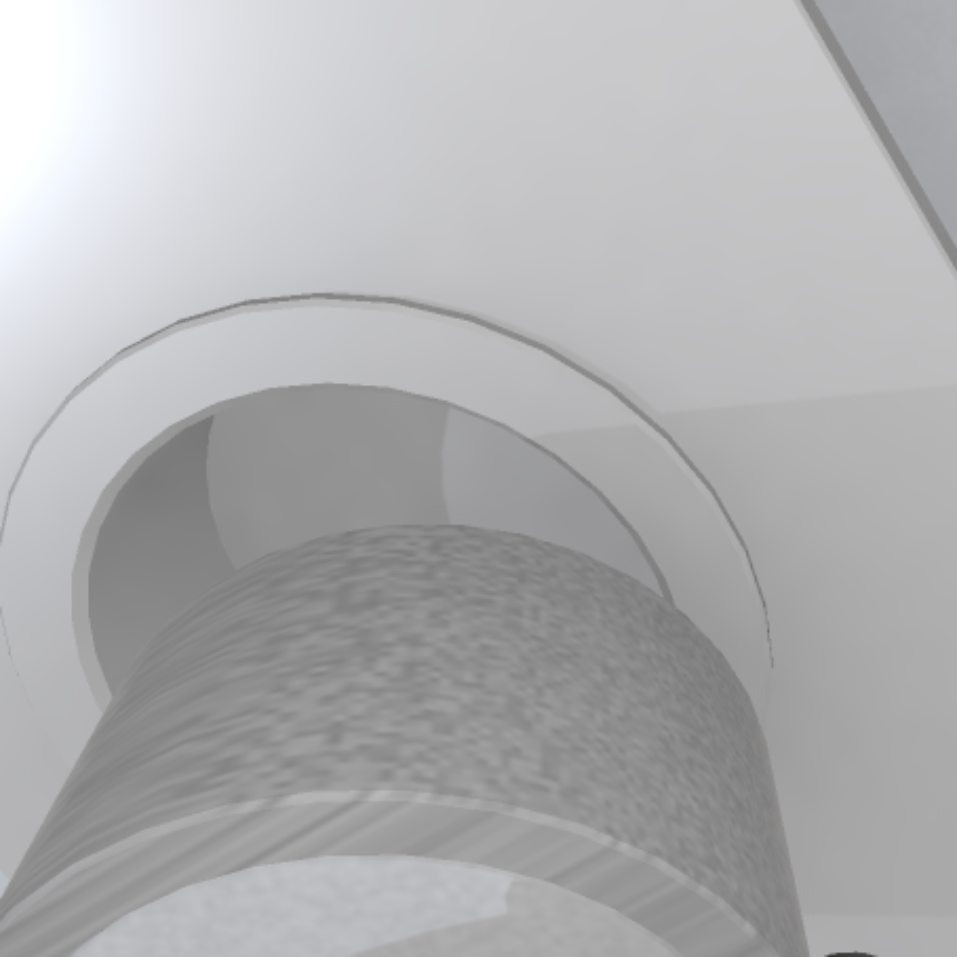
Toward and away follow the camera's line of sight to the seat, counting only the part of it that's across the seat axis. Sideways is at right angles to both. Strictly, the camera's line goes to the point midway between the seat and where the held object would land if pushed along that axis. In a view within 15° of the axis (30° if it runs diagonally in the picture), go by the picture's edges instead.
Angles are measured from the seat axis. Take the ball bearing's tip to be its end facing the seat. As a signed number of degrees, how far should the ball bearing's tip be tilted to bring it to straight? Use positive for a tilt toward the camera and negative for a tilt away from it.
+3.6°

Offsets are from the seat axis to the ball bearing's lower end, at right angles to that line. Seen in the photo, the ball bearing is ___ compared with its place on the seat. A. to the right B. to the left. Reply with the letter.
A

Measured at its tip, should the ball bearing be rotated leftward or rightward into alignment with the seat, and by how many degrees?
Rightward, 6.7°
